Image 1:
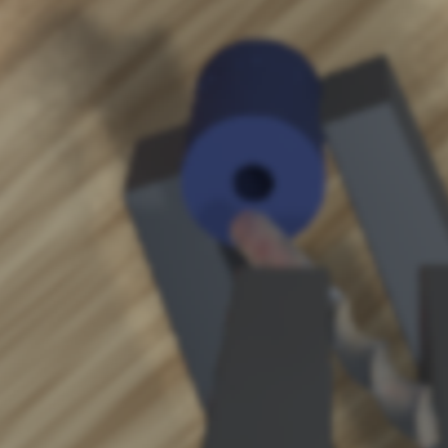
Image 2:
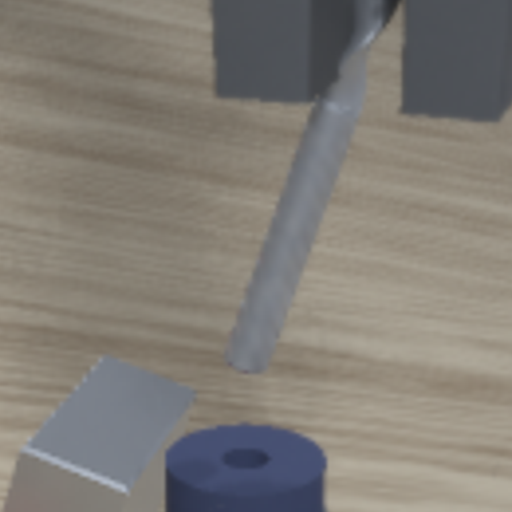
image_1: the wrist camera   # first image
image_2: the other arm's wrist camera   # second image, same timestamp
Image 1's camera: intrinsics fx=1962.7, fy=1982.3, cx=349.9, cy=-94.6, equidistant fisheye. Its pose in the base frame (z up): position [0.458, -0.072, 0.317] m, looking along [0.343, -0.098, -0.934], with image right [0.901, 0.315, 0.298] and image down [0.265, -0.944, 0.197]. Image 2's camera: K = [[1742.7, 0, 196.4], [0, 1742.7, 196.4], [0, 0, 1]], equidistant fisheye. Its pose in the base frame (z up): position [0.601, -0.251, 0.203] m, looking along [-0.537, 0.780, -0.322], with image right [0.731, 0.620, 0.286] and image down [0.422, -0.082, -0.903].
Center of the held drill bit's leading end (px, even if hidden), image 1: (249, 229)
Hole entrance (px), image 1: (253, 183)
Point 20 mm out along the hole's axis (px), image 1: (247, 268)
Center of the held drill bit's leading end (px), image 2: (243, 366)
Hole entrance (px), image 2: (245, 458)
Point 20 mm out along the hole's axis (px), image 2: (247, 259)
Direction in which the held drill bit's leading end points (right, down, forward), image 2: [-0.31, 0.91, 0.26]
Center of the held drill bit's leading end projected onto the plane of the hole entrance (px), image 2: (242, 461)
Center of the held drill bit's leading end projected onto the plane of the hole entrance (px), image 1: (252, 189)

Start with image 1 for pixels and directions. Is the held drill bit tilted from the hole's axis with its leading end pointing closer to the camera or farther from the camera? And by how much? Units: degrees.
Farther, 10 degrees

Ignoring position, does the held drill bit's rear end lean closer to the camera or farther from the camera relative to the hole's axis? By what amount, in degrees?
Closer, 10 degrees

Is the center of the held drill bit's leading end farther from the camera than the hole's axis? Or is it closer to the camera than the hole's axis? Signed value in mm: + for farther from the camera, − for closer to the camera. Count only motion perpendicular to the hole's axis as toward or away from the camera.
1

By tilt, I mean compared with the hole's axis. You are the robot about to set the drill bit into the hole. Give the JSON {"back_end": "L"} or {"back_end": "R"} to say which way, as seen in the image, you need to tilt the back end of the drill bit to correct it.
{"back_end": "L"}
